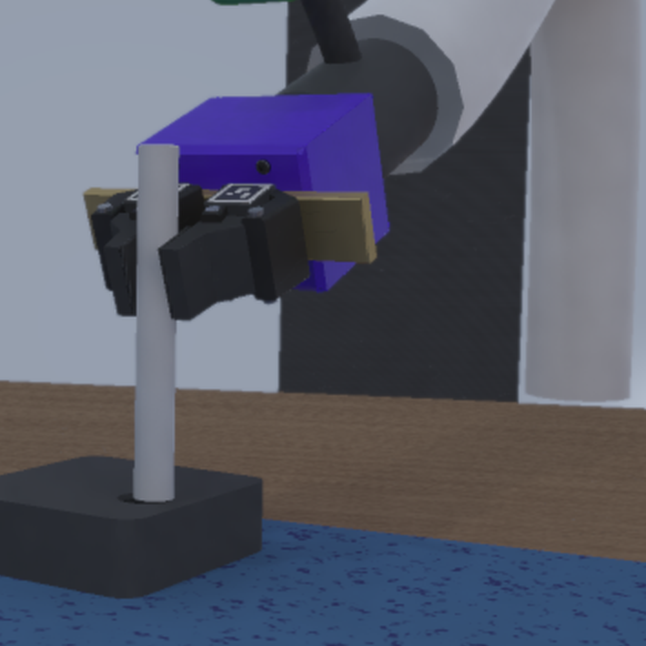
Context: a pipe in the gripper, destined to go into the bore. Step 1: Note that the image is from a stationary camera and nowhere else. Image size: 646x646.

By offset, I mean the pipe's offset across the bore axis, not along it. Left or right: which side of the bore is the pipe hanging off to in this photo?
right
